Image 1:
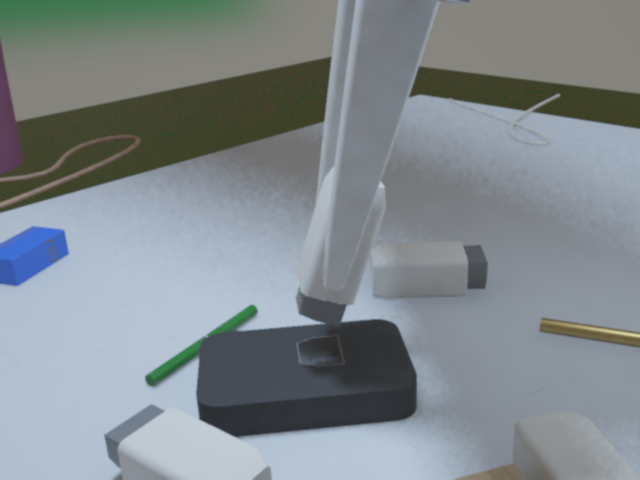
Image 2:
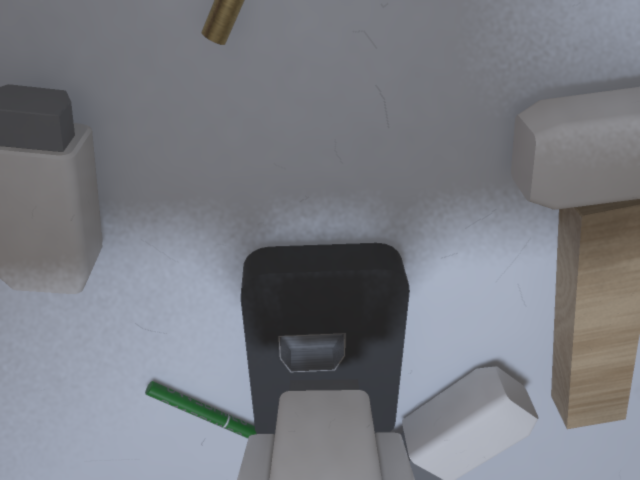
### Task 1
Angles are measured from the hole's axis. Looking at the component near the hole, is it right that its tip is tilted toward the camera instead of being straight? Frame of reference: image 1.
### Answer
Yes
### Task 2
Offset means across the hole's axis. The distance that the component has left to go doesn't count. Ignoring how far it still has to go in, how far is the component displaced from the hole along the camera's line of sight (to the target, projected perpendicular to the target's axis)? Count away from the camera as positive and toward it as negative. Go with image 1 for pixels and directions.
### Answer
-3 mm
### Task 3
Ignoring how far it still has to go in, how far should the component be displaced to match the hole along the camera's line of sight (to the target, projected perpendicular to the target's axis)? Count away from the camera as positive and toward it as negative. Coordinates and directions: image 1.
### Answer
+3 mm
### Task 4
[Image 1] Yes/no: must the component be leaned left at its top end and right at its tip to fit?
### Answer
yes
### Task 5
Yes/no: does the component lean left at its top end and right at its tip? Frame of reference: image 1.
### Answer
no
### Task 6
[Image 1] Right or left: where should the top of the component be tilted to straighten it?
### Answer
left
